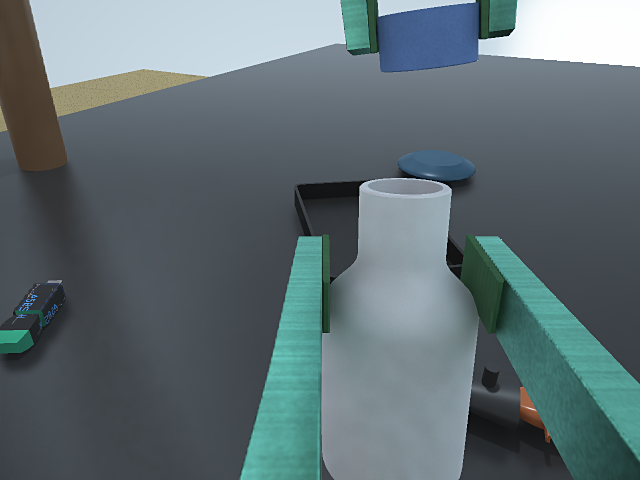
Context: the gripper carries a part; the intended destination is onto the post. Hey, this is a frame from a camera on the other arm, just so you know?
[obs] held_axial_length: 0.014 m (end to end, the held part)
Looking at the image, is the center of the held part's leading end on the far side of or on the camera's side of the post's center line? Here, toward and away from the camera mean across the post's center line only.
Far side
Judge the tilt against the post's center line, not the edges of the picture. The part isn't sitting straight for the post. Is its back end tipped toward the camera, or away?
Toward
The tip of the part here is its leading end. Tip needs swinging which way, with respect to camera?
Toward the camera.
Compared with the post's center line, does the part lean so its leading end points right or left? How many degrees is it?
6° right
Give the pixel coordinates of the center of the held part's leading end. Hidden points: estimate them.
[428, 65]
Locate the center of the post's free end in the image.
[404, 186]
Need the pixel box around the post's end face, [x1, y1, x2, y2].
[361, 178, 449, 196]
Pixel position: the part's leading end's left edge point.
[380, 71]
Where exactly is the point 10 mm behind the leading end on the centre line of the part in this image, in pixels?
[427, 28]
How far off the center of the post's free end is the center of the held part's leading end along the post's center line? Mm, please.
29.1 mm
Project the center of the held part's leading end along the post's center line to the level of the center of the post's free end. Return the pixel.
[421, 167]
